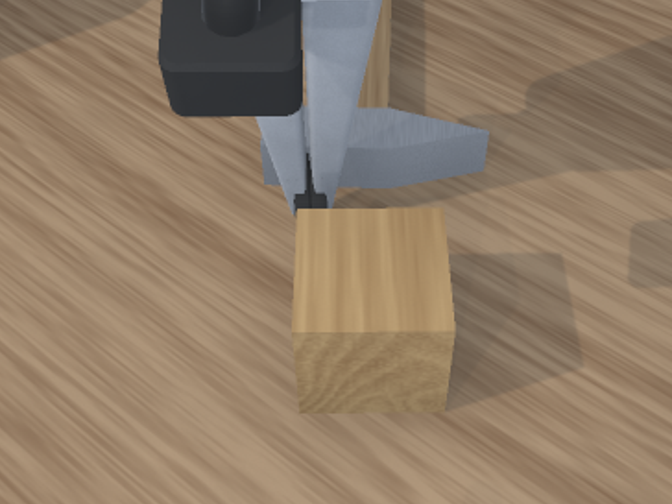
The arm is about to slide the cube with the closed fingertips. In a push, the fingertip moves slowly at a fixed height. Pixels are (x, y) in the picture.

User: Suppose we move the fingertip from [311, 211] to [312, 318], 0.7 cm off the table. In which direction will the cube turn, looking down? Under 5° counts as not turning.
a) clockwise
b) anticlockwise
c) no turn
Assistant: b
